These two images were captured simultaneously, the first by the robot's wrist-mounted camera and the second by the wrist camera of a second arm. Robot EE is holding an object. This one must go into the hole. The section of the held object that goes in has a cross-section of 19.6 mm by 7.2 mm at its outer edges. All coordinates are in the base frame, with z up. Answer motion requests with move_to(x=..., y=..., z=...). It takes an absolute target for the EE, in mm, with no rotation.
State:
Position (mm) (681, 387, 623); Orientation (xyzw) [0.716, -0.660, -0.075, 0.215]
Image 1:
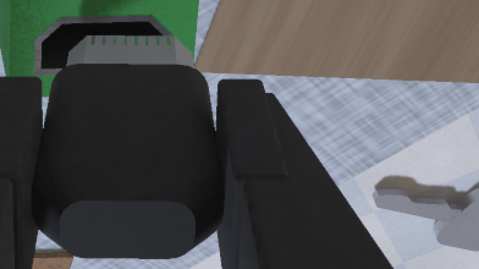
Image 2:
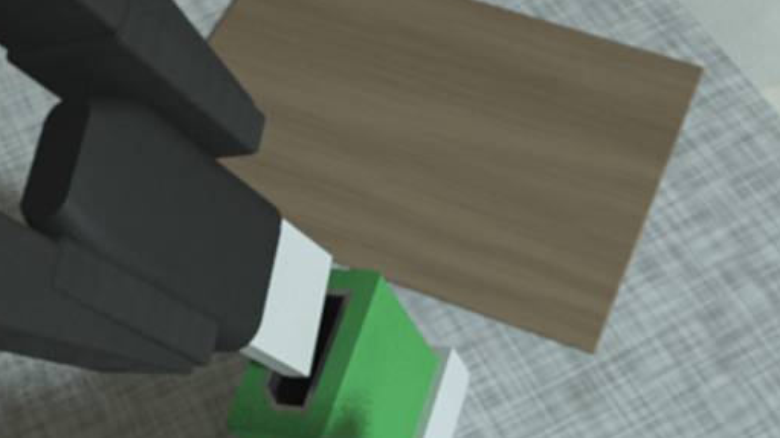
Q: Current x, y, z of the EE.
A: (681, 387, 623)
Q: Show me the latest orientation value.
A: [0.716, -0.660, -0.075, 0.215]
